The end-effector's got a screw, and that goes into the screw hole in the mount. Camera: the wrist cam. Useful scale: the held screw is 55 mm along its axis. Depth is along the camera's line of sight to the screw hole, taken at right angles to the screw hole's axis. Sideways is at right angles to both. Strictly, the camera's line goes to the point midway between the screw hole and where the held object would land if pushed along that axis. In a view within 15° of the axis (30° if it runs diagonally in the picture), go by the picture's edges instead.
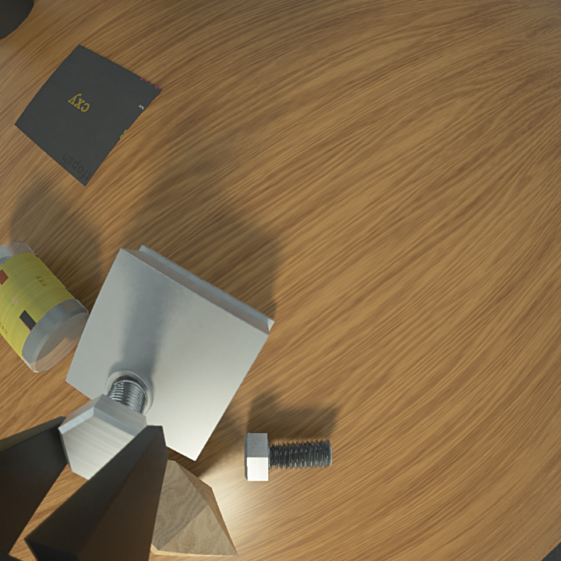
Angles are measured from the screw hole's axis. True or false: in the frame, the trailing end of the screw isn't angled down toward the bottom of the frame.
False
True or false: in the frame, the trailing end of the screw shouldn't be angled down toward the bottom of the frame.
True
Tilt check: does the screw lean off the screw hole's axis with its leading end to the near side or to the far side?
Far side
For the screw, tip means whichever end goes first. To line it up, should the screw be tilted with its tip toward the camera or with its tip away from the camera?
Tilt it 9° with its tip toward the camera.
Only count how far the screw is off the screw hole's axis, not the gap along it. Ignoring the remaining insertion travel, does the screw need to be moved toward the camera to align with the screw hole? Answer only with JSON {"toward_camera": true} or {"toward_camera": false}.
{"toward_camera": false}
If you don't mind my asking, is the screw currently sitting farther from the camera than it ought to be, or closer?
closer
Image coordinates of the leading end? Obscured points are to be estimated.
[128, 397]
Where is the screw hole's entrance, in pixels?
[127, 395]
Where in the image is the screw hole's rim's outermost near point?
[138, 383]
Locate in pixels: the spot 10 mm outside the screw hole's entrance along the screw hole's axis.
[119, 402]
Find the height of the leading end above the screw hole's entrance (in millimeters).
8.0
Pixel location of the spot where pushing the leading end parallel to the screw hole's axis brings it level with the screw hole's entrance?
[133, 391]
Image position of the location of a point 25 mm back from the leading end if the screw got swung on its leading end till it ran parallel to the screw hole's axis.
[107, 418]
